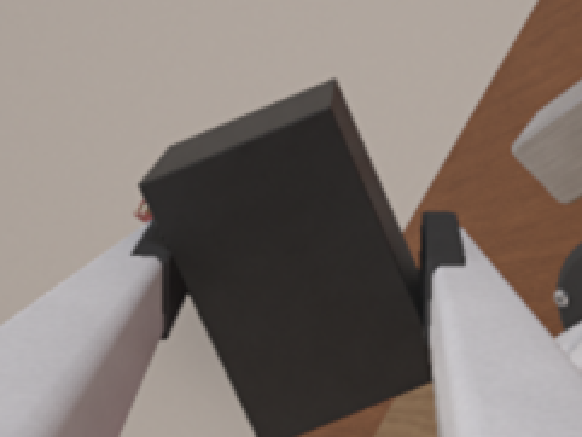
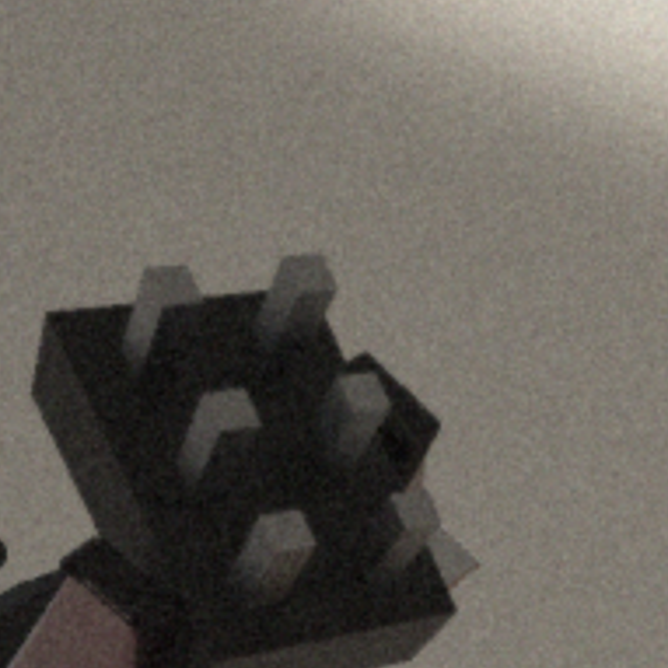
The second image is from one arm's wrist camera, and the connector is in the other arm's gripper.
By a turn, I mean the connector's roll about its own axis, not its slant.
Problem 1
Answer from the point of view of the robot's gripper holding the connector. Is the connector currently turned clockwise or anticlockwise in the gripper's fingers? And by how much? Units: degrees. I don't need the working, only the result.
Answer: 25° anticlockwise
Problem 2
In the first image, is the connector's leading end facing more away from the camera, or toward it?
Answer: Away
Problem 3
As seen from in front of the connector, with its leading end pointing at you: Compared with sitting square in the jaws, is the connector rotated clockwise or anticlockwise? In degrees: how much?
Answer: 25° clockwise
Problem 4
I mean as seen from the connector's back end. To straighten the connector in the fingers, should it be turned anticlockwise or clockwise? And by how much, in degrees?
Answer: 25° clockwise
